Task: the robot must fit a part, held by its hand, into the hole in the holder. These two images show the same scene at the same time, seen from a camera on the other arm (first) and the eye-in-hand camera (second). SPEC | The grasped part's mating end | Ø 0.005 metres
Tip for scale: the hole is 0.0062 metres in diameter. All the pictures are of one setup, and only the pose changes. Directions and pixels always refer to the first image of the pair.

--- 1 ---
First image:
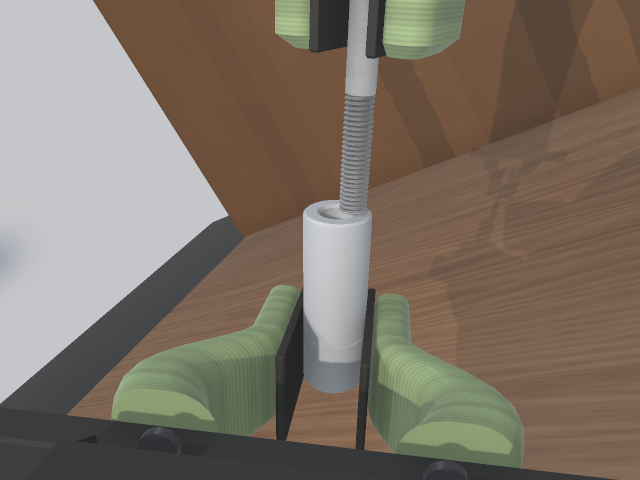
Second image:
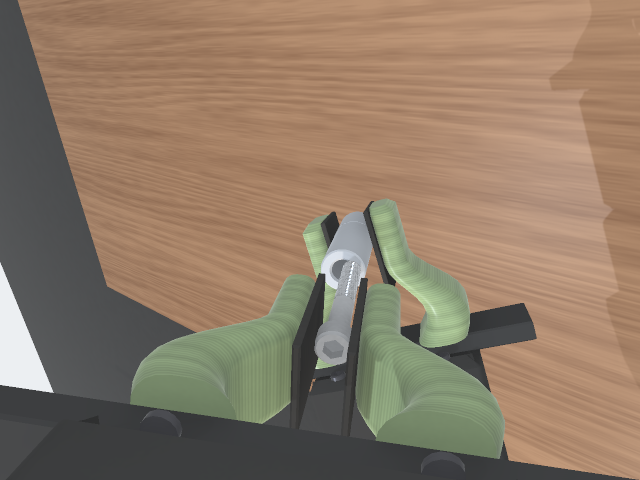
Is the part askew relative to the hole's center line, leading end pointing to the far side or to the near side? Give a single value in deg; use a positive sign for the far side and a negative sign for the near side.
2

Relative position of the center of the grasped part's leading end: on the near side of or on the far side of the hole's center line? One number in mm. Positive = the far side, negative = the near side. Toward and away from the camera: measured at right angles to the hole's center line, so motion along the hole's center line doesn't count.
0.0

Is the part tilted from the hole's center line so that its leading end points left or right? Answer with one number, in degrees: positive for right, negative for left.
-1

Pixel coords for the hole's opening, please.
[337, 211]

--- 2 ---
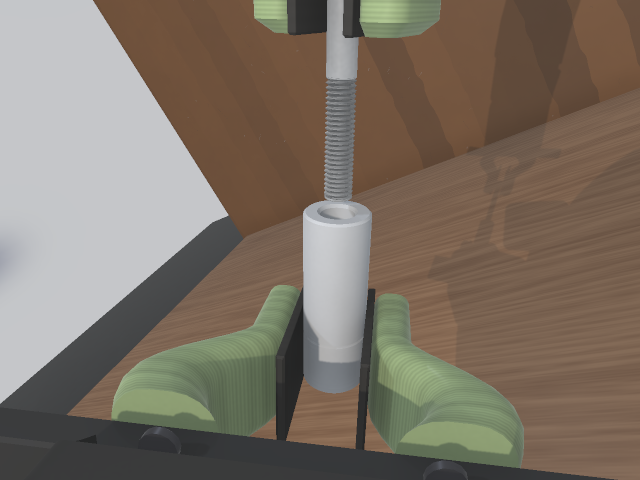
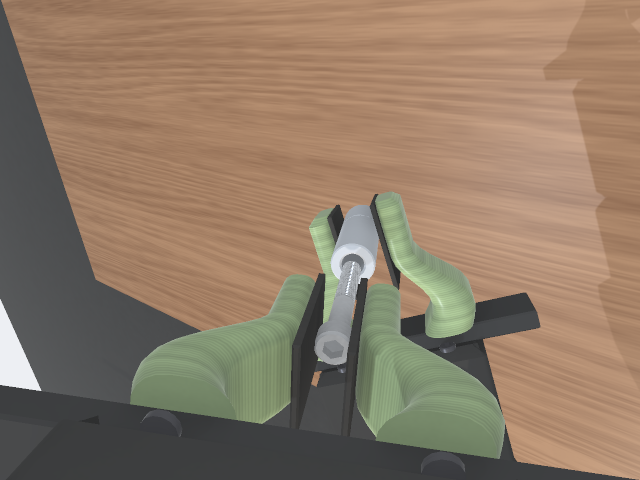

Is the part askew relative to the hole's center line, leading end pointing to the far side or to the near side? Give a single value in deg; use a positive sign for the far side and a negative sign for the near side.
0

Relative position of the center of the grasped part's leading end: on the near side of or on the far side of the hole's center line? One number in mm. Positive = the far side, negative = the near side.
0.0

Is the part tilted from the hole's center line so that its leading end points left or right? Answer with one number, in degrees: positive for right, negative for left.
0

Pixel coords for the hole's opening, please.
[337, 211]

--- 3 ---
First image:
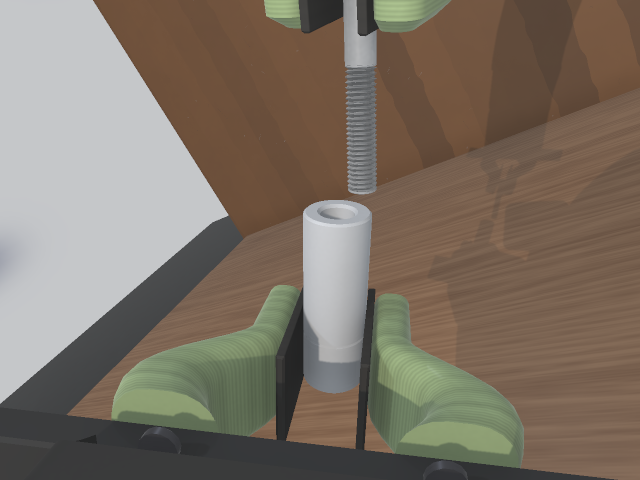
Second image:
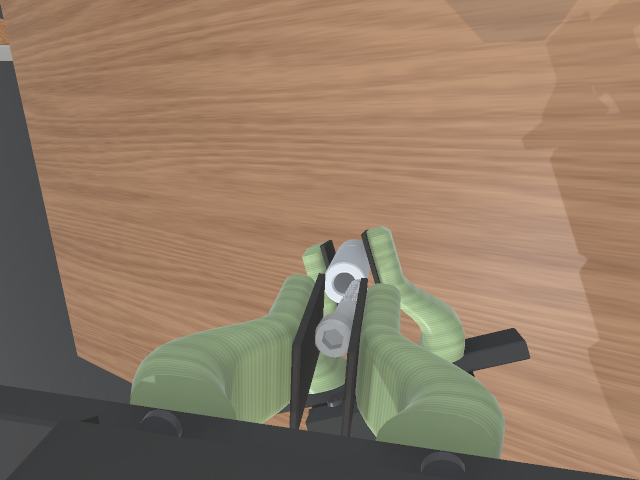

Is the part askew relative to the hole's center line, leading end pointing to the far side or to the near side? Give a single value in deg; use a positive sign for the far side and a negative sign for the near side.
-2

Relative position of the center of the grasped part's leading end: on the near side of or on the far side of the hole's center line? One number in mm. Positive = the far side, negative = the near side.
-1.3

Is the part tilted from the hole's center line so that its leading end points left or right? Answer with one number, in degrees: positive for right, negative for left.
3

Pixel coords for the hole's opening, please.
[337, 211]

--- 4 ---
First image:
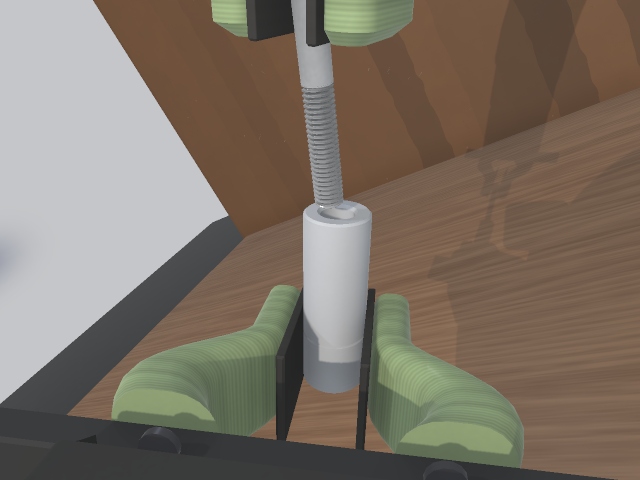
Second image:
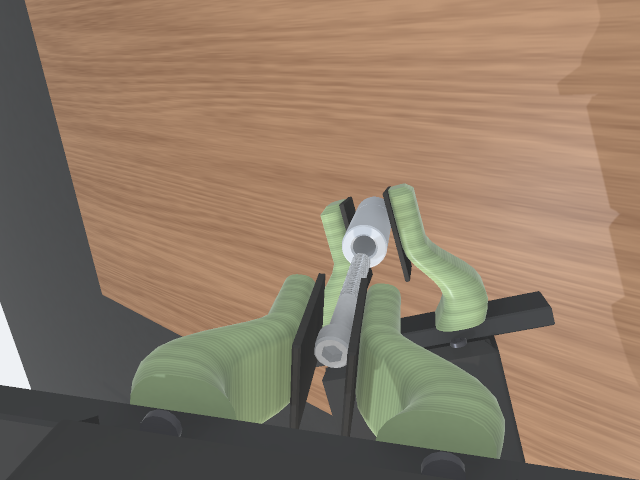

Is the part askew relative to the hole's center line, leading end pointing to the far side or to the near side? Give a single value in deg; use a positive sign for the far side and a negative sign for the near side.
8

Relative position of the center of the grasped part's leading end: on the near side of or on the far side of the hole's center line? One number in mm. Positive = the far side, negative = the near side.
-2.6

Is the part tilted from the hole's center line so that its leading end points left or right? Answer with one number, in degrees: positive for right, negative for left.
6

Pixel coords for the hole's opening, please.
[337, 211]

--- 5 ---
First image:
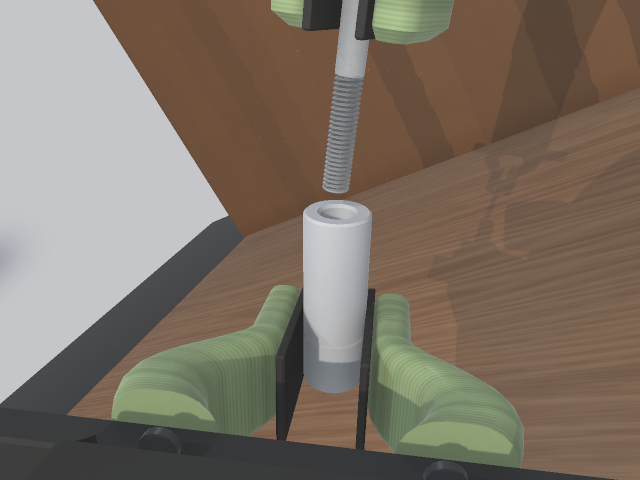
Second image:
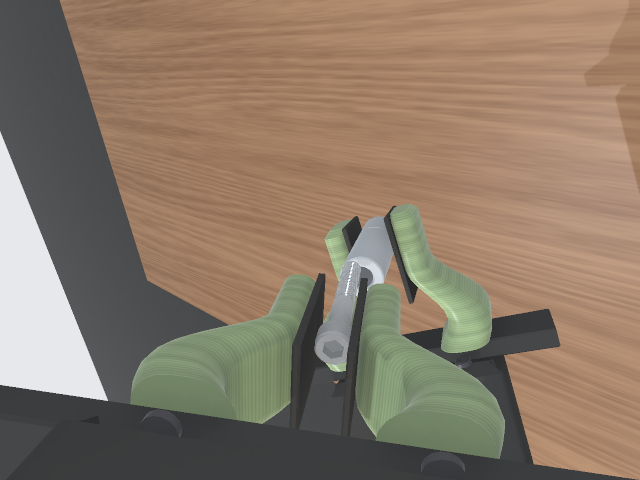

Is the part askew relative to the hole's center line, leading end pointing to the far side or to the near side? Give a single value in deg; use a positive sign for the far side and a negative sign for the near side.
3

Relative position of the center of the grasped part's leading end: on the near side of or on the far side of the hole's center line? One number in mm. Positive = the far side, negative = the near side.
4.2

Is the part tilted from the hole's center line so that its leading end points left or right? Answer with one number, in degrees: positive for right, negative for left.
-5

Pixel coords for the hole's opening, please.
[337, 211]

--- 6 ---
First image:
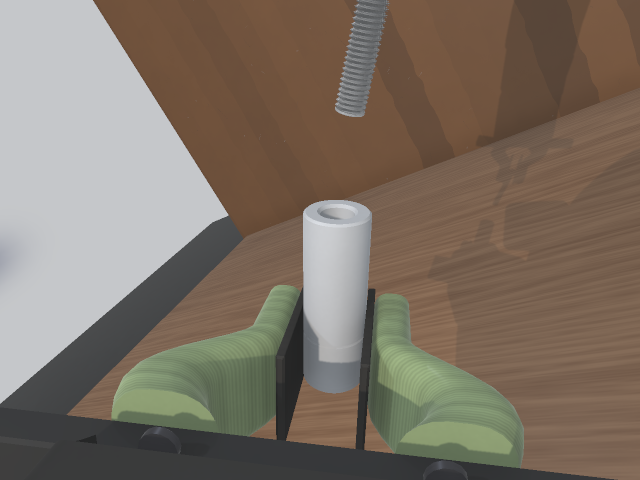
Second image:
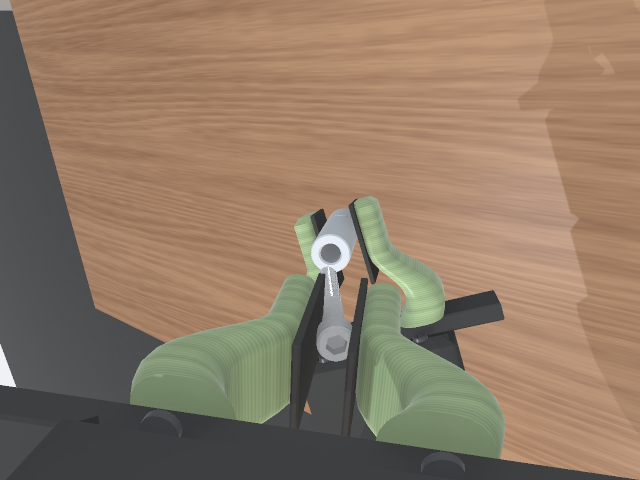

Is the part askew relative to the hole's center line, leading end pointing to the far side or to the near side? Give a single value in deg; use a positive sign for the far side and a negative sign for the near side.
5

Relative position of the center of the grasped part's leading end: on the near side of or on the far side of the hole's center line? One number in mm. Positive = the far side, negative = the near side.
-1.0

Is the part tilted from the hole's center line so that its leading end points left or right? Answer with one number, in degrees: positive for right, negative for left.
-10

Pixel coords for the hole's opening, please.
[337, 211]
